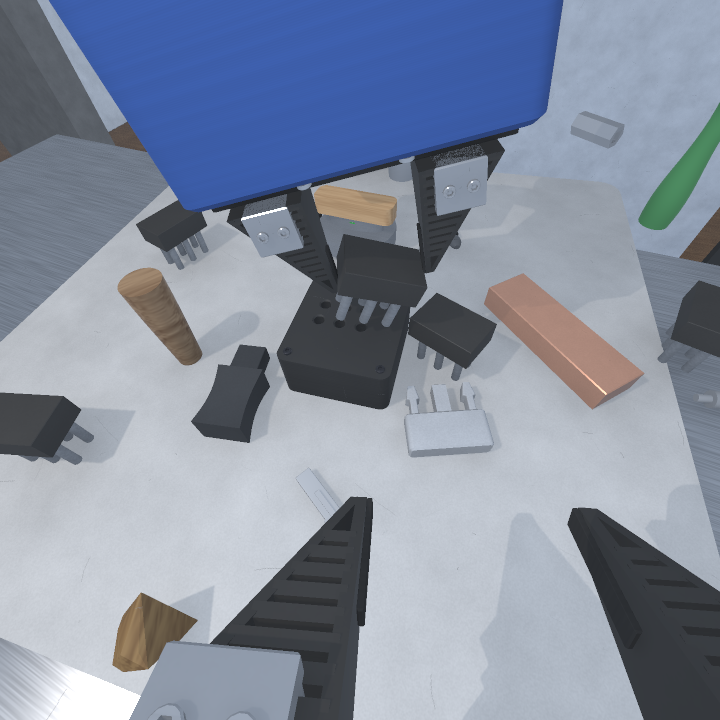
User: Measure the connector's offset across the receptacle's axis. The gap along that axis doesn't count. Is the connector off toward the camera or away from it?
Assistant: toward

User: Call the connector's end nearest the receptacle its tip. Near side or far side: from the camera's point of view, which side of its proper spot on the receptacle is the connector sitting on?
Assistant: Near side

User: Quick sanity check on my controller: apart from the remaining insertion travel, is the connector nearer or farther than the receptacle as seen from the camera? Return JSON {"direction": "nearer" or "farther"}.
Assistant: {"direction": "nearer"}

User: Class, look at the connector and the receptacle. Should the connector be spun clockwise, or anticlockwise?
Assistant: clockwise

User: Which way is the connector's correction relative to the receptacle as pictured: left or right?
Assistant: Left

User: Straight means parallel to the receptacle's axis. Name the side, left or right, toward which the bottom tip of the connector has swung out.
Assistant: left

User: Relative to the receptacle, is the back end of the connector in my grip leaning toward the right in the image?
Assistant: Yes

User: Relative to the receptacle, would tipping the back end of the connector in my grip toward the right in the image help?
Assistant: No

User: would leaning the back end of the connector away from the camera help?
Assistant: yes

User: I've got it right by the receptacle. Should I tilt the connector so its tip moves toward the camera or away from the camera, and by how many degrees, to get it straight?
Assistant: Tip toward the camera, 3°
